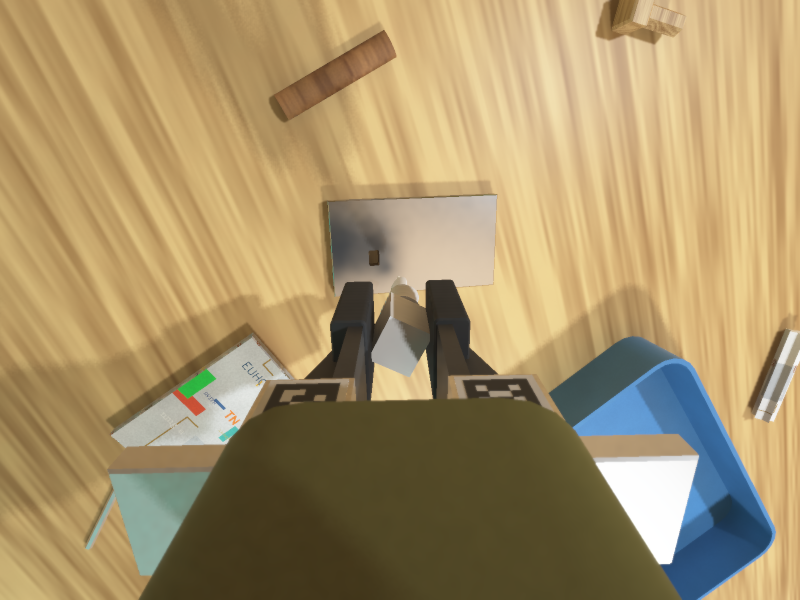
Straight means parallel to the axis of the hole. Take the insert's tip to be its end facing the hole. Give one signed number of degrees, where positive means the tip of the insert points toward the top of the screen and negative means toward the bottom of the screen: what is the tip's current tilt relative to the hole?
2
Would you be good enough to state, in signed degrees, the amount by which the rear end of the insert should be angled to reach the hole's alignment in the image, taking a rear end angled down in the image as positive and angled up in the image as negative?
-2°
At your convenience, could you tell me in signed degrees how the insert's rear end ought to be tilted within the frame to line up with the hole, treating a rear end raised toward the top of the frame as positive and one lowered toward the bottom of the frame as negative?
+2°
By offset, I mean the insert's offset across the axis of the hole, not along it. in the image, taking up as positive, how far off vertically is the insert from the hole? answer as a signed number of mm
-8 mm
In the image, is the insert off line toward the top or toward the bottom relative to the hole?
Toward the bottom
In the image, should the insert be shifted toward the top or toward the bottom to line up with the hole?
Toward the top
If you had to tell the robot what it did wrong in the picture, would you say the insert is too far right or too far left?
I'd say it's too far right.
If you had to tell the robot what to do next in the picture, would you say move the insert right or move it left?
I'd say move it left.
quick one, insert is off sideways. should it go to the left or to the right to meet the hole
to the left
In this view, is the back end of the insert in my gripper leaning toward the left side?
Yes
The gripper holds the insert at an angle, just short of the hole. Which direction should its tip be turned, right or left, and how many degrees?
Left, 10 degrees
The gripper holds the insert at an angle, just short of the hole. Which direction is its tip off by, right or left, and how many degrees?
Right, 10 degrees
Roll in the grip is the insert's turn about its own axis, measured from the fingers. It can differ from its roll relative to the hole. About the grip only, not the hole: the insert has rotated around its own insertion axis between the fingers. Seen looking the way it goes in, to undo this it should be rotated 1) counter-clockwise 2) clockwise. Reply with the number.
1
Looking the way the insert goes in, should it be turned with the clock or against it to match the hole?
Against it
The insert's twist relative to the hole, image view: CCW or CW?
CW
